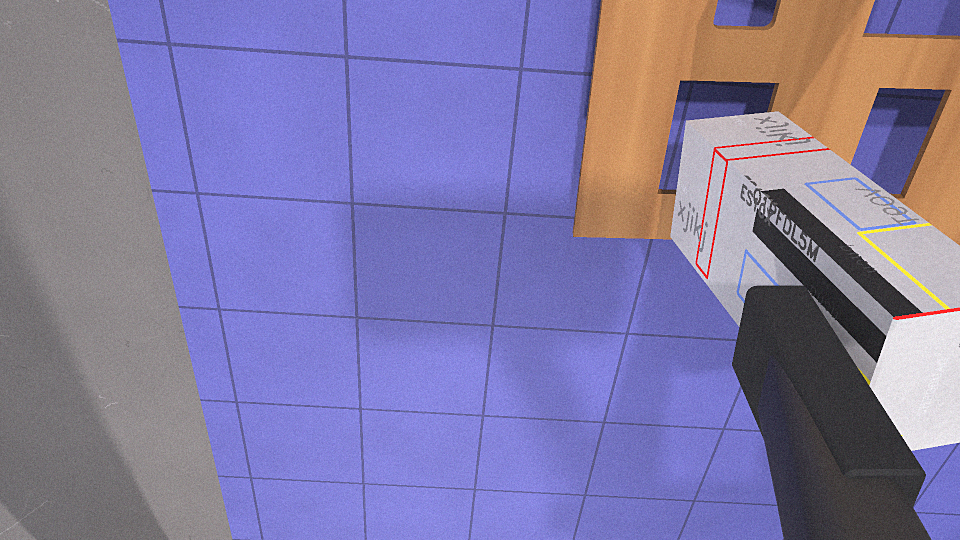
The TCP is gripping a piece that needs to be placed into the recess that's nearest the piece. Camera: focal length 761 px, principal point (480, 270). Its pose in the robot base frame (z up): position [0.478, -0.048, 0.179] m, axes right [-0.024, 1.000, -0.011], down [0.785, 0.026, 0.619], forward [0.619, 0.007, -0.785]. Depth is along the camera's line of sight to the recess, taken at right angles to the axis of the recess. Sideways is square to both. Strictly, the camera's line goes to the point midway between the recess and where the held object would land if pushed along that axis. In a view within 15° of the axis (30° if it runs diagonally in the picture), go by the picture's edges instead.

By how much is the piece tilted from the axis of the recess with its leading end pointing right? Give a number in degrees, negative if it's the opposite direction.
-12.0
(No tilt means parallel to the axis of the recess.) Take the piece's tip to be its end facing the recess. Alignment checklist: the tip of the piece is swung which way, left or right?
left
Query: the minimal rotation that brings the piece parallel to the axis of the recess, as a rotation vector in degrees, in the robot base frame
[11, 5, 0]
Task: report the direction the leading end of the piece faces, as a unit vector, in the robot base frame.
[0.08, -0.19, -0.98]
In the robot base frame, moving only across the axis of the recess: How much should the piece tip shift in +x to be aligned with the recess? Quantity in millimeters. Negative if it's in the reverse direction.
-2.2
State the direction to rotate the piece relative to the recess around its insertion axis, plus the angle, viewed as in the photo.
clockwise, 2.4°
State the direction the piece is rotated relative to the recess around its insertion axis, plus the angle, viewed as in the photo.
counterclockwise, 2.4°
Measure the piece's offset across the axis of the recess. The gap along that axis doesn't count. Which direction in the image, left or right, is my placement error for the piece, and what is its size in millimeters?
Left, 1.9 mm
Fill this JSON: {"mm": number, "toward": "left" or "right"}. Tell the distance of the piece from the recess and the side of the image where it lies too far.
{"mm": 1.9, "toward": "left"}
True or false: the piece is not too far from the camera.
False
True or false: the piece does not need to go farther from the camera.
True
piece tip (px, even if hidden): (721, 175)
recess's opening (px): (715, 141)
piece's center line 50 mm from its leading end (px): (853, 307)
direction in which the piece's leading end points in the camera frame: [-0.18, -0.54, 0.82]
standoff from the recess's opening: 11.5 mm
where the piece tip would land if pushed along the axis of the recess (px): (709, 149)
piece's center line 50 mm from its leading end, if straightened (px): (791, 329)
